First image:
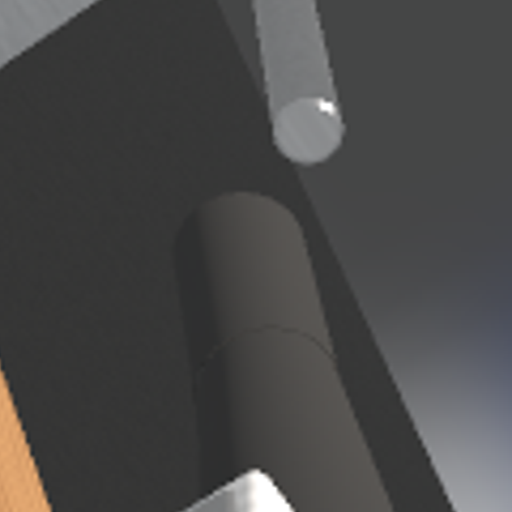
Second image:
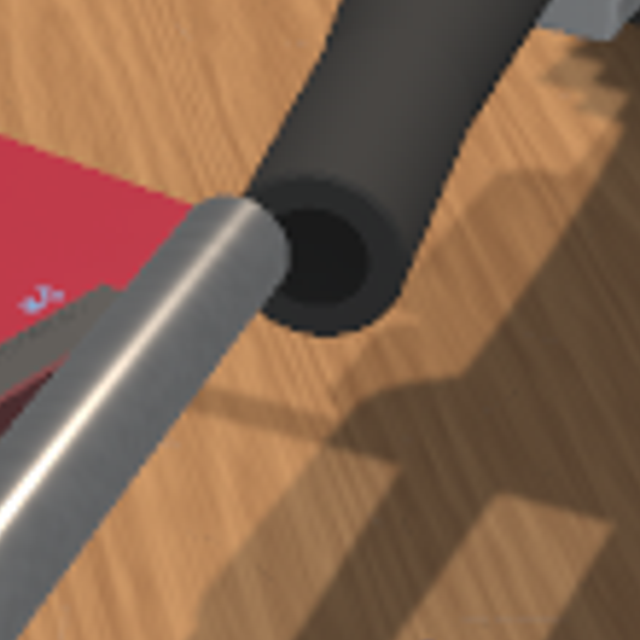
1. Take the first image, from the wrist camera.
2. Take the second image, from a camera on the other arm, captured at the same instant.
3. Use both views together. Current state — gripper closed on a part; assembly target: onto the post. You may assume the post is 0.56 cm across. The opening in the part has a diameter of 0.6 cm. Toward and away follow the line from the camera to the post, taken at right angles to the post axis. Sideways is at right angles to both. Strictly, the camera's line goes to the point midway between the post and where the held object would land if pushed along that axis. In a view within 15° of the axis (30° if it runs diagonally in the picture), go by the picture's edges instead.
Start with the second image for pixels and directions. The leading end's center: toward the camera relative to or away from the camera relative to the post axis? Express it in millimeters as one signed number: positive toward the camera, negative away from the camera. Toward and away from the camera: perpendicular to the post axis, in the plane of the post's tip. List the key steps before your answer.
The second image: leading end at (314, 257), post at (237, 243)
The first image: leading end at (238, 251), post at (308, 132)
Let g be the gap along the axis, d the offset away from the second image's camera, and s the offset to the right in the second image
s ≈ 3.5 mm
In the second image it looks 2.0 mm out along the axis: 0.55 g - 0.84 d + 0.02 s = 2.0
In the first image it looks 7.6 mm out along the axis: 0.34 g + 0.74 d - 0.58 s = 7.6
Solving: g = 13.7 mm, d = 6.7 mm
Answer: -6.7
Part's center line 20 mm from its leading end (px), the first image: (266, 387)
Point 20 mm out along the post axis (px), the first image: (326, 227)
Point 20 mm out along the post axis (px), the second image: (364, 86)
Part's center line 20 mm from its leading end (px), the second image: (387, 108)
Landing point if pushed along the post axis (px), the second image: (226, 376)
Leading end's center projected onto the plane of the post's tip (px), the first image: (231, 186)

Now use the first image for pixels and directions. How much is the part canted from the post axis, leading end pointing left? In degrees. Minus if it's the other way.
3
